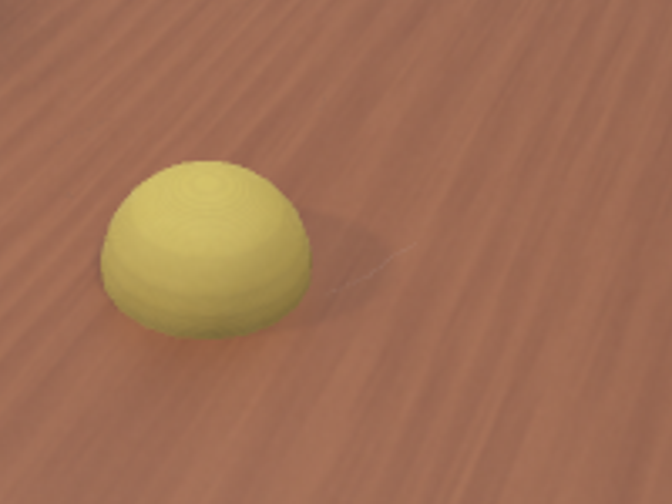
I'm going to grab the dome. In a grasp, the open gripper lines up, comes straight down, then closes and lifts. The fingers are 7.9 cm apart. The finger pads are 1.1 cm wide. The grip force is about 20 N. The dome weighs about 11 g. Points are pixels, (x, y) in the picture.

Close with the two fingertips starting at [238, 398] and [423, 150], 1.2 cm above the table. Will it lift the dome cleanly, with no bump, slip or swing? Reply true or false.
false
